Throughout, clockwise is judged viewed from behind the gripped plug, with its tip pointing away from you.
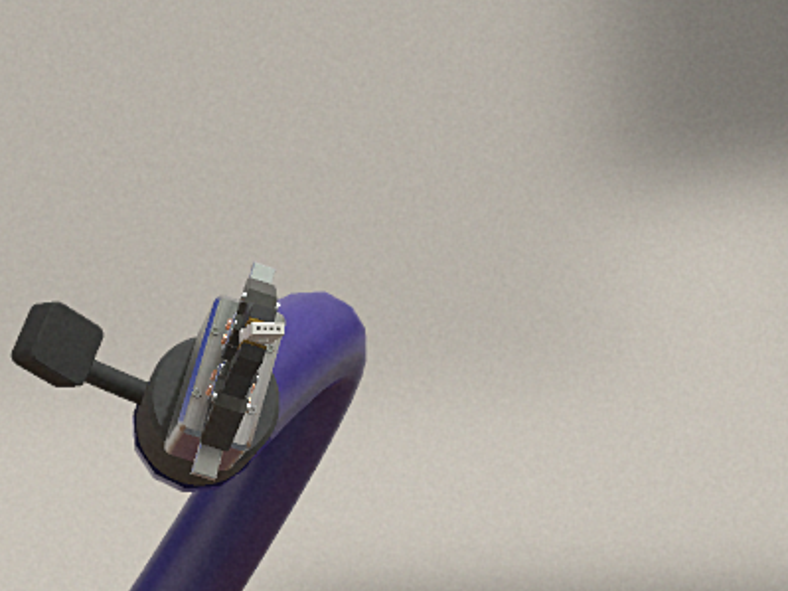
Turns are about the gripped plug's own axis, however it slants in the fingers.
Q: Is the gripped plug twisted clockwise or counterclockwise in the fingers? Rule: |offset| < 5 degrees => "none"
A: Clockwise
